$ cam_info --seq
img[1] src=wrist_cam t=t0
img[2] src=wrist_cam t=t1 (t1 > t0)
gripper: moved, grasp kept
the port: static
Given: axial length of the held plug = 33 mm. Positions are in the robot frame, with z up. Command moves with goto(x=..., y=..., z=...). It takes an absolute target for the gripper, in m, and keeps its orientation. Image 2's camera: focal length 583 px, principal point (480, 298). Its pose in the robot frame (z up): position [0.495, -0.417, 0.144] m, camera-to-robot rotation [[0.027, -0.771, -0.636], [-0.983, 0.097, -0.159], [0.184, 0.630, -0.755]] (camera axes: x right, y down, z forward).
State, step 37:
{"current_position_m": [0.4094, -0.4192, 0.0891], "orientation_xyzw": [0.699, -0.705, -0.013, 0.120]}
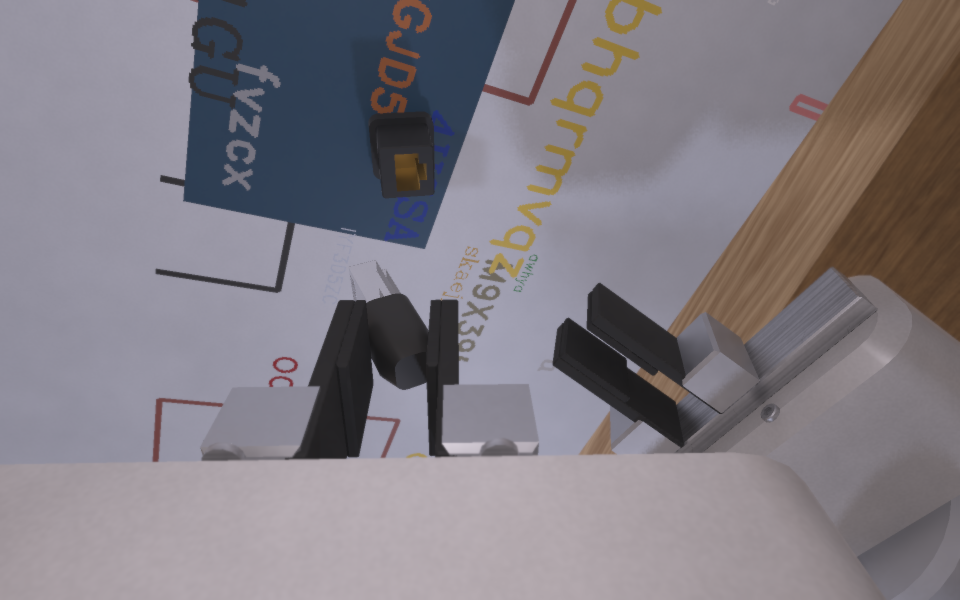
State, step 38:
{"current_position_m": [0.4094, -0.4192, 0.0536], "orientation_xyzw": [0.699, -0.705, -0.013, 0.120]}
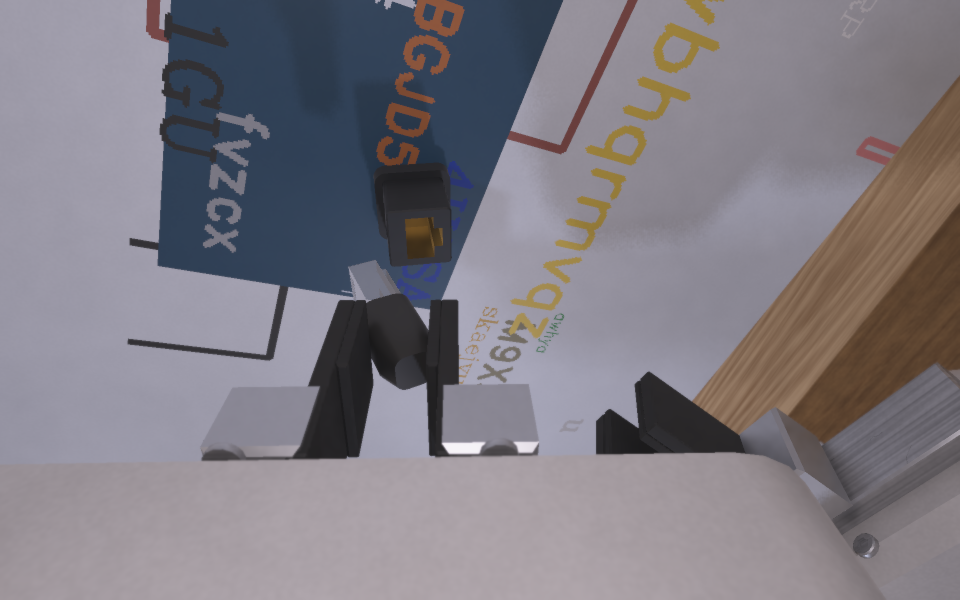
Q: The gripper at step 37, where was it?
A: [0.4094, -0.4192, 0.0891]

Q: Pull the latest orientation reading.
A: [0.699, -0.705, -0.013, 0.120]

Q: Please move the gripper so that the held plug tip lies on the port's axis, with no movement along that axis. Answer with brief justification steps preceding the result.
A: Now at [0.4094, -0.4192, 0.0536]
Move by [0.0050, -0.0146, 0.0000]
x: 0.4094 + 0.0050 = 0.4144
y: -0.4192 - 0.0146 = -0.4338
z: 0.0536 + 0.0000 = 0.0536
Answer: goto(x=0.4144, y=-0.4338, z=0.0536)

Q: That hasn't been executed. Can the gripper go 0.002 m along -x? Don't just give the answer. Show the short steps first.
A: Now at [0.4094, -0.4192, 0.0536]
Move by [-0.0020, 0.0000, 0.0000]
x: 0.4094 - 0.0020 = 0.4074
y: -0.4192 + 0.0000 = -0.4192
z: 0.0536 + 0.0000 = 0.0536
Answer: goto(x=0.4074, y=-0.4192, z=0.0536)
